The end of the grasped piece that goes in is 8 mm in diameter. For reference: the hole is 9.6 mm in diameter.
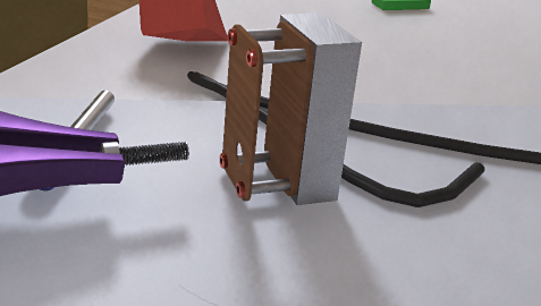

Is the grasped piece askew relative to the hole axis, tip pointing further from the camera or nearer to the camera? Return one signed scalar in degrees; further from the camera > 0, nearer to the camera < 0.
1
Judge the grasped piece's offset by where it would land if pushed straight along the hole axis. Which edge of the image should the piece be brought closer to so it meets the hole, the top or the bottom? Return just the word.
bottom
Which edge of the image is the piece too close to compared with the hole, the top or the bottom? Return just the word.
top
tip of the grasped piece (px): (186, 150)
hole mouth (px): (237, 154)
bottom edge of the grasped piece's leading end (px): (187, 160)
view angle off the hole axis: 72°
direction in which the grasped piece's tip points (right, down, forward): [0.97, -0.06, 0.25]
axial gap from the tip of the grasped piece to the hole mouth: 22 mm
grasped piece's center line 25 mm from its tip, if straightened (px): (126, 156)
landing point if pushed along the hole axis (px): (236, 146)
